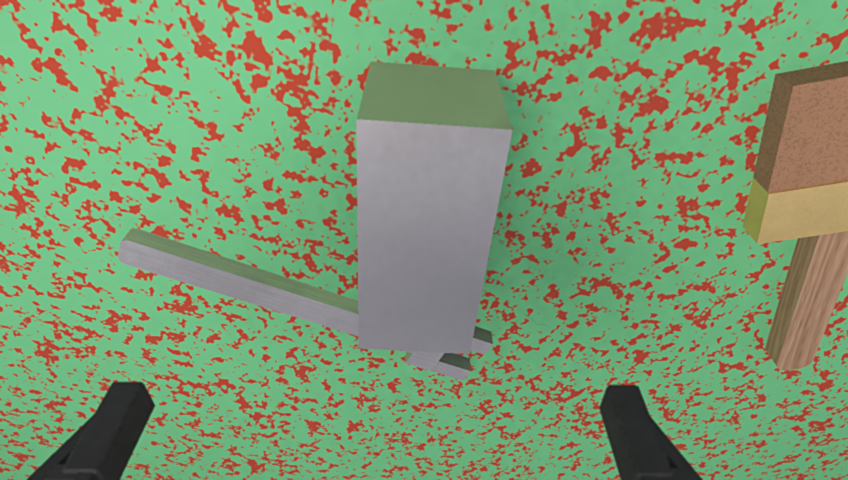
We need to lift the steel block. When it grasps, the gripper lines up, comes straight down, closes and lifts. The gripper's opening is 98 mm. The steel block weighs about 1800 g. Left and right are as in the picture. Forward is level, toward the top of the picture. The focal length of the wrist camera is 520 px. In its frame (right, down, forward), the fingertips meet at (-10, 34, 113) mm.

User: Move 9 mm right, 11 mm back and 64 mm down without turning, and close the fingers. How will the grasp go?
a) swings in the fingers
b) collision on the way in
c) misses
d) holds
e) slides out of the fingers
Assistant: c
